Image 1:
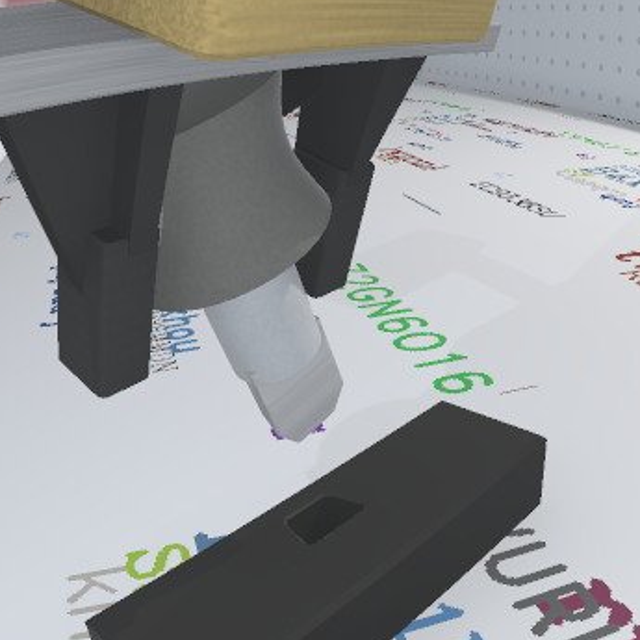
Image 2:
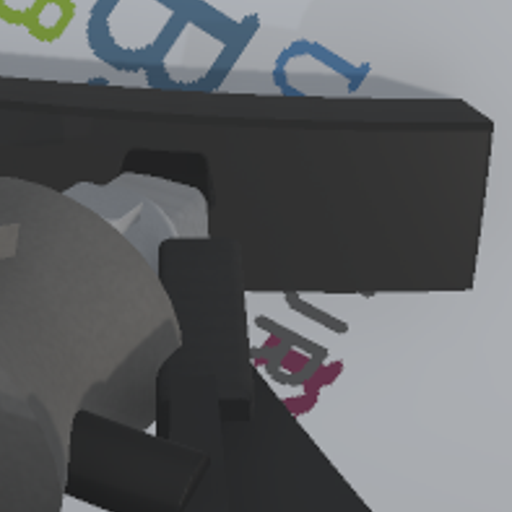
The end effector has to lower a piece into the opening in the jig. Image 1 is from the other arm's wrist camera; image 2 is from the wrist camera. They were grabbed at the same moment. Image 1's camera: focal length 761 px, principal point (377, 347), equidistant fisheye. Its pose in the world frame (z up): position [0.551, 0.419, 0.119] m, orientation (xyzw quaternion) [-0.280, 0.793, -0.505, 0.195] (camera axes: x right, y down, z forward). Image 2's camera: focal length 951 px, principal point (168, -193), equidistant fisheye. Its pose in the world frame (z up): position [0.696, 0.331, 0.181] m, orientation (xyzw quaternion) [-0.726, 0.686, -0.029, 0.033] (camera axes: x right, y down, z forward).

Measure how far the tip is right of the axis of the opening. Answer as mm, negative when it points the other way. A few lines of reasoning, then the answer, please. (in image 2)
Tip at (173, 200), opening at (164, 179)
Gap along the axis ≈ 21.4 mm
Pushed straight in, it lands at (173, 161)
Its miss has a component of 8.9 px right
Scale that way ≈ 5.84 px/mm
Offset = 8.9 / 5.84 = 1.5 mm
Answer: 1.5
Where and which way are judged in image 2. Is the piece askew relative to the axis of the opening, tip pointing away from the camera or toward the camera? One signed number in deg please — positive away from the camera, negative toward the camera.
-1
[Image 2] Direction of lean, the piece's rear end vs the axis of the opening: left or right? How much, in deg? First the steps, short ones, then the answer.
Tip at (173, 200)
30 mm back along its center line: (84, 272)
If it were straight, that would be at (173, 278)
The difference has a component of 90.0 px left
At about 8.31 px/mm, that's 90.0 / 8.31 = 10.8 mm
Its rear end leans asin(10.8 / 30) = 21° that way, so its tip points right
Answer: 21° left
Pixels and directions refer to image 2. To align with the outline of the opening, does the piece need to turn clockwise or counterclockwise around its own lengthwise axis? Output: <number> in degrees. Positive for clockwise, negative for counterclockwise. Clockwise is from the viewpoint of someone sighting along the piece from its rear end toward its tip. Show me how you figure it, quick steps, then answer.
Across its tip, its midline runs from (142, 191) to (205, 209)
Matched to the opening, that would run from (141, 194) to (205, 206)
So it's rolled about 6° clockwise
Answer: -6
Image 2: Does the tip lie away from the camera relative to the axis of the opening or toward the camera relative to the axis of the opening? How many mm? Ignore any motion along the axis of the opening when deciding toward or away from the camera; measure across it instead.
3.3 mm toward
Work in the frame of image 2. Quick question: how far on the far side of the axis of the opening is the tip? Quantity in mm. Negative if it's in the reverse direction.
-3.3
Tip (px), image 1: (308, 420)
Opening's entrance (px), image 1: (322, 515)
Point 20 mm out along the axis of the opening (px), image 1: (315, 434)
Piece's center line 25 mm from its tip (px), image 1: (267, 329)
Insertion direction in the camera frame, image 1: [0.03, 0.91, 0.41]
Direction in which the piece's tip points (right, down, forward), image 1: [0.23, 0.72, 0.65]
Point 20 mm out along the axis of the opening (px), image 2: (162, 217)
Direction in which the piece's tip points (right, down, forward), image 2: [0.36, 0.07, 0.93]
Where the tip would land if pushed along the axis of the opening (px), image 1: (315, 506)
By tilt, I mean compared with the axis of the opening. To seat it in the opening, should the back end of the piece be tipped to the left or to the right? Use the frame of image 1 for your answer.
right
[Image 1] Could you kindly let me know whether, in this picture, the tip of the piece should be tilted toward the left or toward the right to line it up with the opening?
The tip should be tilted toward the left.
